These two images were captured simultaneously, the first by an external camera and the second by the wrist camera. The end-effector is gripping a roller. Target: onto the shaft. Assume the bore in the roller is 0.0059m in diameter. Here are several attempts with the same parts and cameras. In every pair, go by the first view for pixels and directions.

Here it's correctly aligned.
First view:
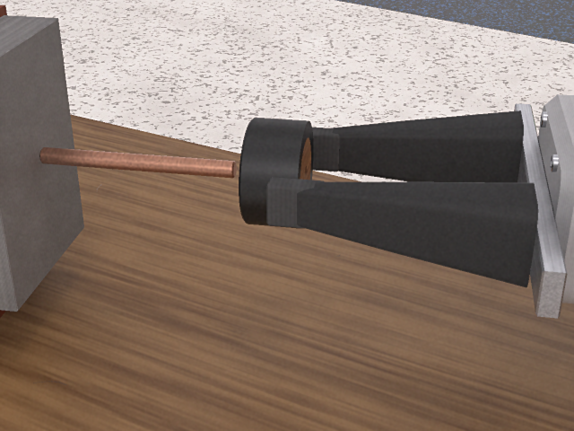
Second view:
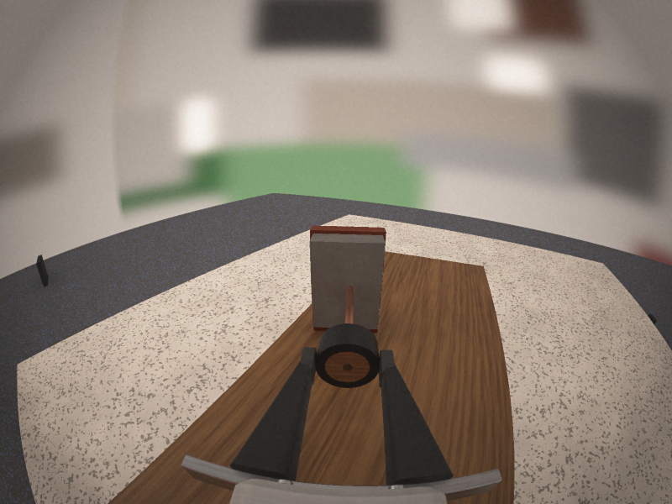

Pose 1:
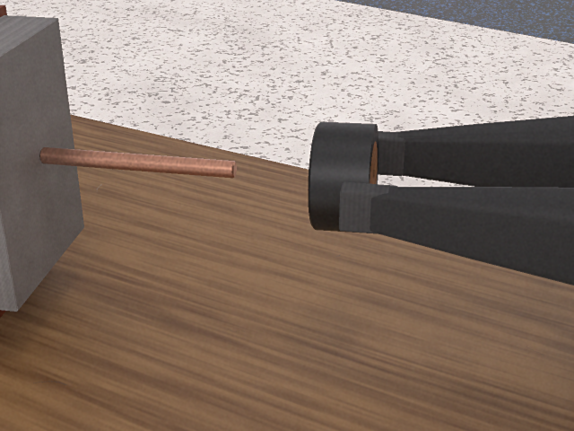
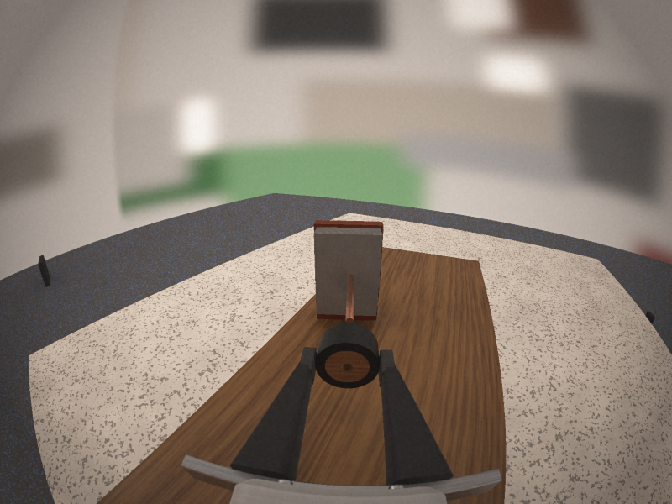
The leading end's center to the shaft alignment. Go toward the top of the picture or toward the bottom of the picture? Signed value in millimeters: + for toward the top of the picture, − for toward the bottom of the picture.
0

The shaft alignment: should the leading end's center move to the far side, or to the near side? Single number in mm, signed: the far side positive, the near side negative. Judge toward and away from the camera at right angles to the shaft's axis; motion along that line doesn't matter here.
0

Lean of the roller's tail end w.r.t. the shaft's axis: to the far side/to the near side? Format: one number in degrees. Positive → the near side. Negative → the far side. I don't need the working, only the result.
2

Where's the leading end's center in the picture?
[316, 175]

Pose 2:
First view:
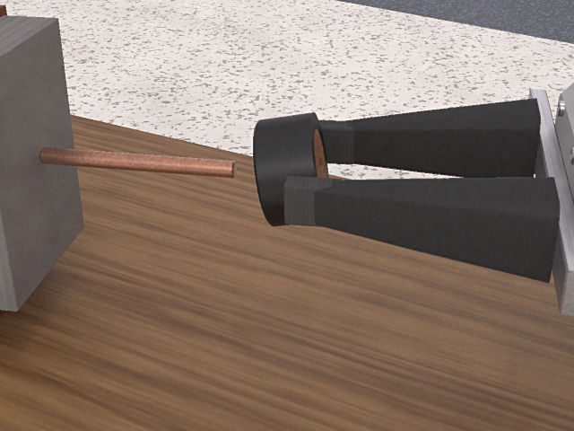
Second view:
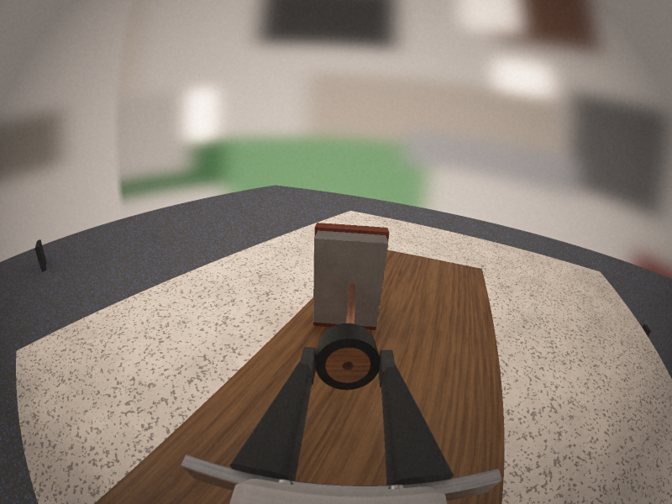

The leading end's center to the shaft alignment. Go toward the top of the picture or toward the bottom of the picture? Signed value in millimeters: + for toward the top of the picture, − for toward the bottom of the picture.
1

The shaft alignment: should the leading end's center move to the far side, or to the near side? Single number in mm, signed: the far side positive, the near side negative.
1

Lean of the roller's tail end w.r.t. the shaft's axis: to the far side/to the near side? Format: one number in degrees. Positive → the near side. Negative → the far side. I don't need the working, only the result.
1

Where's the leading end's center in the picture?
[265, 173]
